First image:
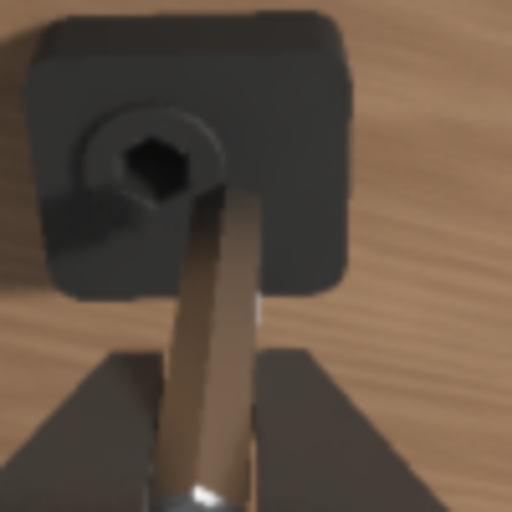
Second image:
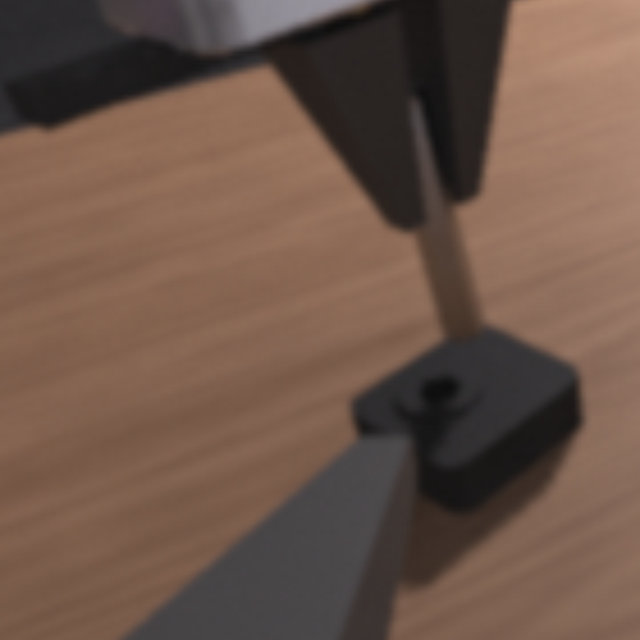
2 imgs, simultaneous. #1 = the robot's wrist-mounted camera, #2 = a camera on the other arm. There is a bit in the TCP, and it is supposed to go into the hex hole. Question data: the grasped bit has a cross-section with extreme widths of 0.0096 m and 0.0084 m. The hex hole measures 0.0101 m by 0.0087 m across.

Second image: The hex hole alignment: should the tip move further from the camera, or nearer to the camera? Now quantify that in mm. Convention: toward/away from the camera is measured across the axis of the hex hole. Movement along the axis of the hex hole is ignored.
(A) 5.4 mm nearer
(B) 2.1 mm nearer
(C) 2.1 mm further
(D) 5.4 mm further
A

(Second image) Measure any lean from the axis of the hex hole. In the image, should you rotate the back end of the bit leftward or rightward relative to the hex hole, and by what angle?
Rightward, 4°

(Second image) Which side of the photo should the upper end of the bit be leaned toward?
The right.
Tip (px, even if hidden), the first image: (227, 213)
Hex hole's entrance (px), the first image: (153, 172)
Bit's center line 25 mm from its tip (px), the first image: (216, 324)
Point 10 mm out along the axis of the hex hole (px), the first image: (149, 211)
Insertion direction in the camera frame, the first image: [-0.02, -0.58, 0.81]
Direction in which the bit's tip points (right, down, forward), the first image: [0.02, -0.54, 0.84]
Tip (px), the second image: (464, 331)
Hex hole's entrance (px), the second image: (438, 389)
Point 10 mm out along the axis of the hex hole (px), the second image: (431, 353)
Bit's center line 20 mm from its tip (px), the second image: (443, 254)
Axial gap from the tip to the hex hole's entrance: 10.4 mm
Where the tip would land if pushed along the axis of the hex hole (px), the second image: (471, 368)
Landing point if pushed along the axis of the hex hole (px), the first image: (227, 172)
